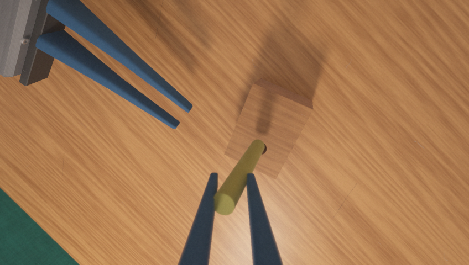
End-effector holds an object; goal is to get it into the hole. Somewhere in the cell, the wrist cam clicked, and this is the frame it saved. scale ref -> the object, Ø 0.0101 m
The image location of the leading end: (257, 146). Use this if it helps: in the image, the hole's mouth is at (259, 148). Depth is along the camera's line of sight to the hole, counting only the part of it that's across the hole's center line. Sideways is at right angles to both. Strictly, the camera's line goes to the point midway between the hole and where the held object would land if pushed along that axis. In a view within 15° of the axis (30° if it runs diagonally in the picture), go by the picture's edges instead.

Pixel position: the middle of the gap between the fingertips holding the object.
(232, 179)

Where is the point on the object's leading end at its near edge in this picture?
(260, 140)

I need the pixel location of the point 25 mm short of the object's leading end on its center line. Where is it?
(250, 158)

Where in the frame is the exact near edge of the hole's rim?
(262, 142)

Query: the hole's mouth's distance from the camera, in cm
18.8 cm

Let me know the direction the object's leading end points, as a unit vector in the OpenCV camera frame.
[0.27, -0.24, 0.93]

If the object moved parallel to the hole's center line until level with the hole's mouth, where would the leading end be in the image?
(259, 142)

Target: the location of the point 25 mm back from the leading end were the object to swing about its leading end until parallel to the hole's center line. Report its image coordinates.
(250, 160)

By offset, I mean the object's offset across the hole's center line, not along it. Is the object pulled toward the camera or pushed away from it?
pulled

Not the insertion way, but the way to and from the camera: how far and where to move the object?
4.6 mm farther from the camera

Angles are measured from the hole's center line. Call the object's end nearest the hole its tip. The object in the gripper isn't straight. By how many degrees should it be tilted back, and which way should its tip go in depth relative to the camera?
4.0°, tip toward the camera

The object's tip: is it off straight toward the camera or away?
Away, by 4.0°.

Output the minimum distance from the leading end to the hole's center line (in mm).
5.0

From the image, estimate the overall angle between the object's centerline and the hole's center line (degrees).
4.1
